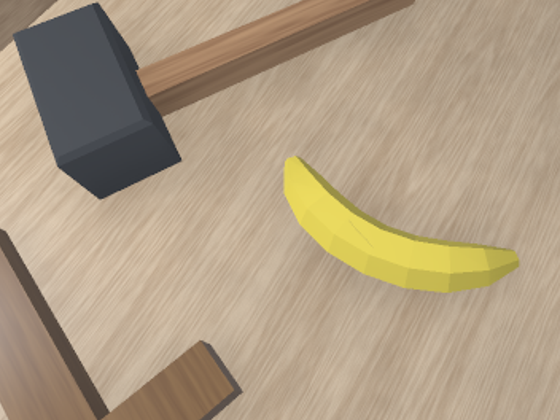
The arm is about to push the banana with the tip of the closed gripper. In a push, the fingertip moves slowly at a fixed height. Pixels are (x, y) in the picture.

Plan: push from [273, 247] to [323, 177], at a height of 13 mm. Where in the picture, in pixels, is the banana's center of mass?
[381, 238]

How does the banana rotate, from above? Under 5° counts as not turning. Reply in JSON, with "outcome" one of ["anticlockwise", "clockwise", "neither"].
{"outcome": "clockwise"}
